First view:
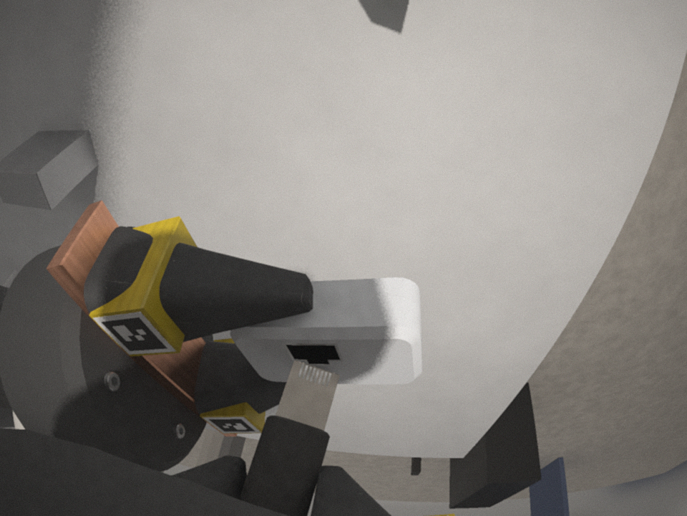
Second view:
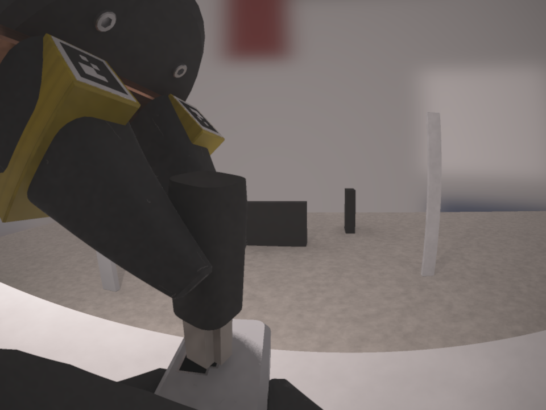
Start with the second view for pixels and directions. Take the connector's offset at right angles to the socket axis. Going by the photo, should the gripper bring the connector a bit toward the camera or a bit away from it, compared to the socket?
A bit away from the camera, 1 mm.
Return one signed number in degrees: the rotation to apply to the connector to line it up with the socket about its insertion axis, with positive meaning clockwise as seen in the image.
-26
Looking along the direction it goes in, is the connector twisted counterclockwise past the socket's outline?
No.
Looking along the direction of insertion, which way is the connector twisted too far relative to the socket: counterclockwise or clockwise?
clockwise
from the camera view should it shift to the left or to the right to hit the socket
to the left
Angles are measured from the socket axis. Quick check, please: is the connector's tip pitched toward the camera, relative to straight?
No
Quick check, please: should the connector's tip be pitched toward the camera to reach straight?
Yes
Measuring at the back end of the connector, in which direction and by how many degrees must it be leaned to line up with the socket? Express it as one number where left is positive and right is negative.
+2°
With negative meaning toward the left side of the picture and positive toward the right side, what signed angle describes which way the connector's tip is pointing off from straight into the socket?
-2°
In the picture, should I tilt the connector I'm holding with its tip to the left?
No
